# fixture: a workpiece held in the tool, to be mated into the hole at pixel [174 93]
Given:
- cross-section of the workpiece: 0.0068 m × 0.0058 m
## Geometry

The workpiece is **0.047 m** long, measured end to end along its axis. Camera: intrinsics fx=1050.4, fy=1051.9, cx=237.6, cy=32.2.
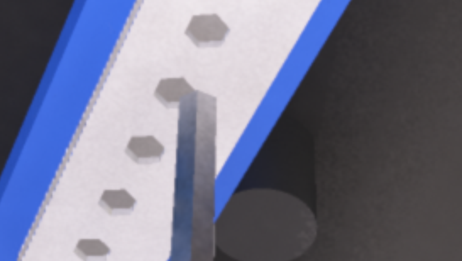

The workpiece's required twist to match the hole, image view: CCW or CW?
CW
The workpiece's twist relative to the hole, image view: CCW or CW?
CCW
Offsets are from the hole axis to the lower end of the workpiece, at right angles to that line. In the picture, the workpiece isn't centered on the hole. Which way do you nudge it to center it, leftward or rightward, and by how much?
Leftward, 4 mm
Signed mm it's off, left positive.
-4 mm
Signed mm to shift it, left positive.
4 mm
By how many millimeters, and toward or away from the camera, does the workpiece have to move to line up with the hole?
5 mm away from the camera.
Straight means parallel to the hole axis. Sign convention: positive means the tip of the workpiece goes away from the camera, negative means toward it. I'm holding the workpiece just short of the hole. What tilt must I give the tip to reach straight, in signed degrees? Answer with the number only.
6
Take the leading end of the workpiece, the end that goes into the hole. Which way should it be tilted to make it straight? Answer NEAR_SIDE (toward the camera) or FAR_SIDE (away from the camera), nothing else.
FAR_SIDE
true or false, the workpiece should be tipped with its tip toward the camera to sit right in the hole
false
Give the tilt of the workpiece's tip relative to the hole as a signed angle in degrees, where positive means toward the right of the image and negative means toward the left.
-3°
